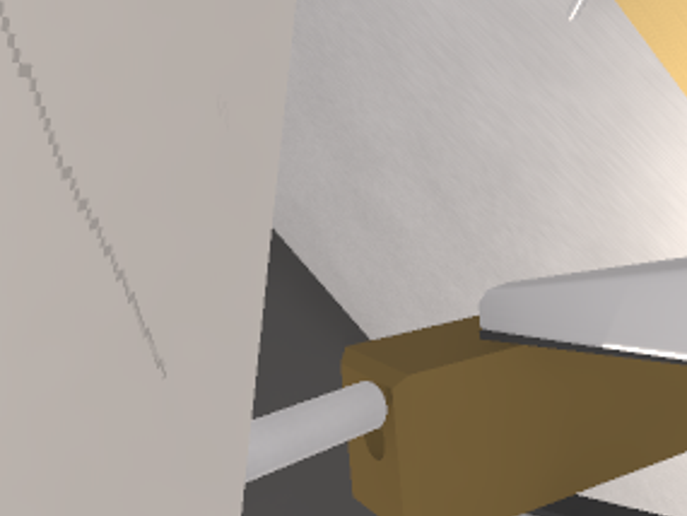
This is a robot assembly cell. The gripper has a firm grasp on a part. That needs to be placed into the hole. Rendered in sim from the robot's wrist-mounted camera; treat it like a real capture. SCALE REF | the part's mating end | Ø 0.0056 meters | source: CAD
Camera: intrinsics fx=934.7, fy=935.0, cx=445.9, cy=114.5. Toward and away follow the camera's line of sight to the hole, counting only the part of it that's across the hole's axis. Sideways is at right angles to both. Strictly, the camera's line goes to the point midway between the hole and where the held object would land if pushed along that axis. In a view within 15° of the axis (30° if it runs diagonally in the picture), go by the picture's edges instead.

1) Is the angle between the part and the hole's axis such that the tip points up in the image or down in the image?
up
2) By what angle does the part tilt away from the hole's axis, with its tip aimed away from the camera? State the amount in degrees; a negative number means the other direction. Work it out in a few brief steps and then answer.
If it were straight, the part would be seen about 67° from end-on
It's seen about 47° from end-on
Its back end leans 67 - 47 = 20° closer to the camera, so its tip points farther from the camera
Answer: 20
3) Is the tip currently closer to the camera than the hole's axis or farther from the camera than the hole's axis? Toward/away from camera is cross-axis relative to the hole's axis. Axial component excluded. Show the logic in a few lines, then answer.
Tip at (371, 404), hole at (373, 435)
Gap along the axis ≈ 1.0 mm
Pushed straight in, it lands at (378, 402)
Its miss has a component of 12.4 px closer to the camera
Scale that way ≈ 3.38 px/mm
Offset = 12.4 / 3.38 = 3.7 mm
Answer: closer
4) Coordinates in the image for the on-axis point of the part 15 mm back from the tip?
(272, 441)
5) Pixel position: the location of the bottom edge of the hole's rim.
(379, 460)
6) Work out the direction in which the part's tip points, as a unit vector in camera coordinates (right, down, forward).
[0.63, -0.02, 0.78]
